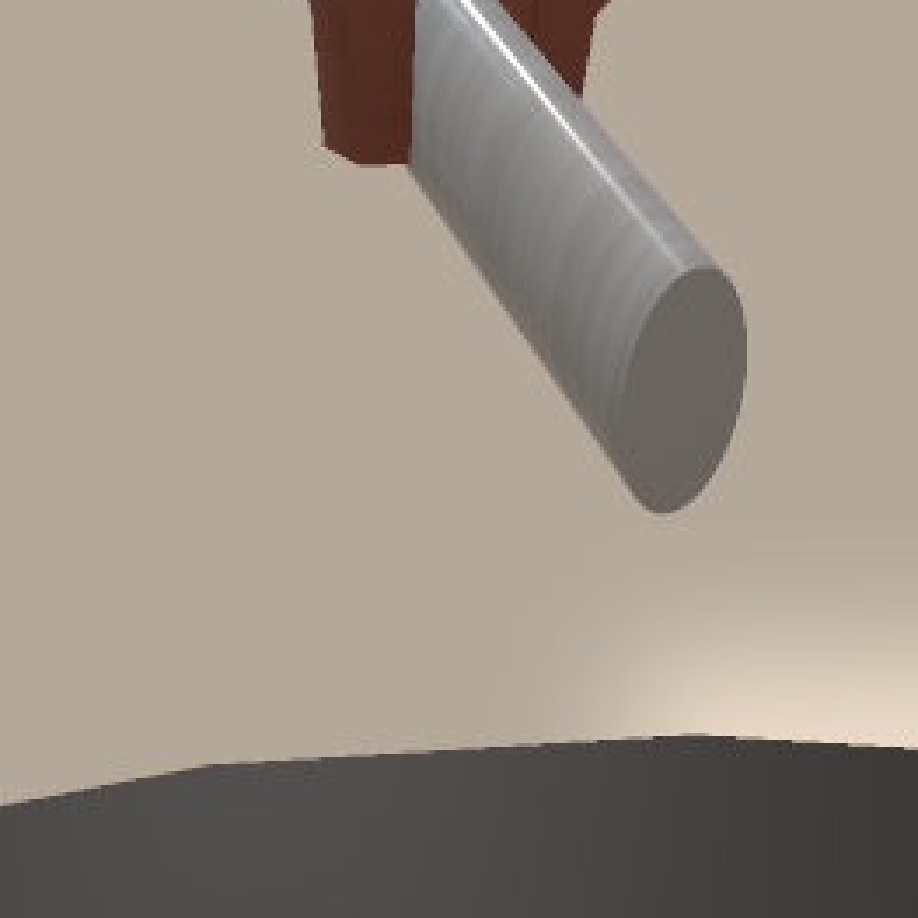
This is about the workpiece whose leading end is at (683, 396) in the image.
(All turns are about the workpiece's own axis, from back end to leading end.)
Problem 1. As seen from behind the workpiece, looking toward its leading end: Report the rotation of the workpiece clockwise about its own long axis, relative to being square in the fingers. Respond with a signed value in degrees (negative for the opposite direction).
11.1
